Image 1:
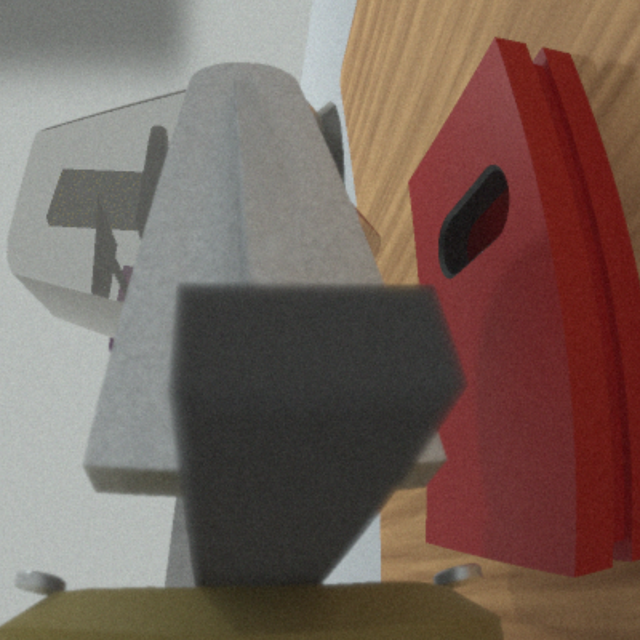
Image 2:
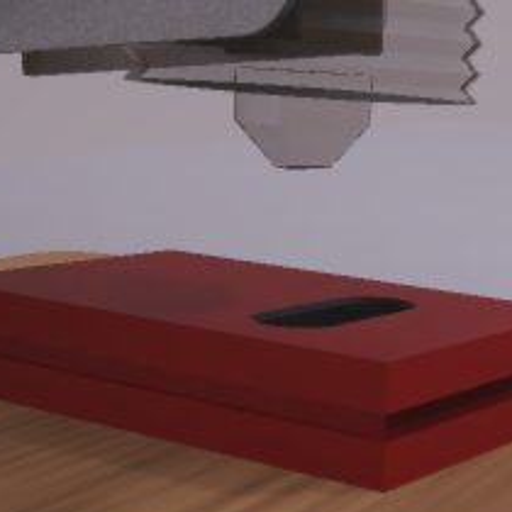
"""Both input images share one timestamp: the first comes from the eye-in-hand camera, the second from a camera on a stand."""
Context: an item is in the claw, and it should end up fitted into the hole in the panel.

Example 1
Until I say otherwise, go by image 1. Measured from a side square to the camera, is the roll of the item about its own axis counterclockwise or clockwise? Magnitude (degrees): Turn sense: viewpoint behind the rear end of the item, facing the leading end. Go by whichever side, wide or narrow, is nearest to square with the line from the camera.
Counterclockwise, 23.7°
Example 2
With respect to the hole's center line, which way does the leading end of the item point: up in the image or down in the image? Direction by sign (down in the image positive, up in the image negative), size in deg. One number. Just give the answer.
0.8
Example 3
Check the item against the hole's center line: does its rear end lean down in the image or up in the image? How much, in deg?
Up, 0.8°
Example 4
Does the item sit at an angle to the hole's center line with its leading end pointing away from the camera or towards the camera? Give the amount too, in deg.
Towards, 1.3°
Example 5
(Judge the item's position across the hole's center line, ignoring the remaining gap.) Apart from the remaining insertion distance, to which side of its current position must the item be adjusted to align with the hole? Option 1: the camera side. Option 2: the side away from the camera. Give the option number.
2
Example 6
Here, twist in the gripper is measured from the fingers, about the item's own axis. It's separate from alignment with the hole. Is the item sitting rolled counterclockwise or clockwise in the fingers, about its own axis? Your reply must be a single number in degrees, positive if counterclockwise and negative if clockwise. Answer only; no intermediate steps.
-24.2
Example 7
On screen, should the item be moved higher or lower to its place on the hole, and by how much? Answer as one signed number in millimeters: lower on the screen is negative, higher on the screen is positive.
+6.7 mm
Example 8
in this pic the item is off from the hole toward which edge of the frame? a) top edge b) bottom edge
b
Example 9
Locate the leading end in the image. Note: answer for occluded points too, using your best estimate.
[372, 253]
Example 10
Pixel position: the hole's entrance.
[469, 225]
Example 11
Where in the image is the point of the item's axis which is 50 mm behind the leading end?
[116, 235]
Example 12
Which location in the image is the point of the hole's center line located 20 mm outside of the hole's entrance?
[381, 219]
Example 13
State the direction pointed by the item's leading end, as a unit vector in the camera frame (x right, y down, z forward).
[1.00, 0.07, -0.02]
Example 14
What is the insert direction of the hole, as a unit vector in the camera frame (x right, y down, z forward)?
[1.00, 0.06, 0.01]
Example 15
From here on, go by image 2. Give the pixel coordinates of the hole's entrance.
[336, 311]
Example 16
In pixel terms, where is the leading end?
[303, 167]
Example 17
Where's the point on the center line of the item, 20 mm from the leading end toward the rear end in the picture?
[307, 35]
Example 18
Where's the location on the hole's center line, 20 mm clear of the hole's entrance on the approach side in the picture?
[338, 186]
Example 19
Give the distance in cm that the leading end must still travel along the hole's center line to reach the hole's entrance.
2.23 cm
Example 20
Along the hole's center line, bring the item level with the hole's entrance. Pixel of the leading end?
[302, 305]
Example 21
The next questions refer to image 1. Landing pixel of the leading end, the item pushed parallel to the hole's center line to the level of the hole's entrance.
[473, 258]
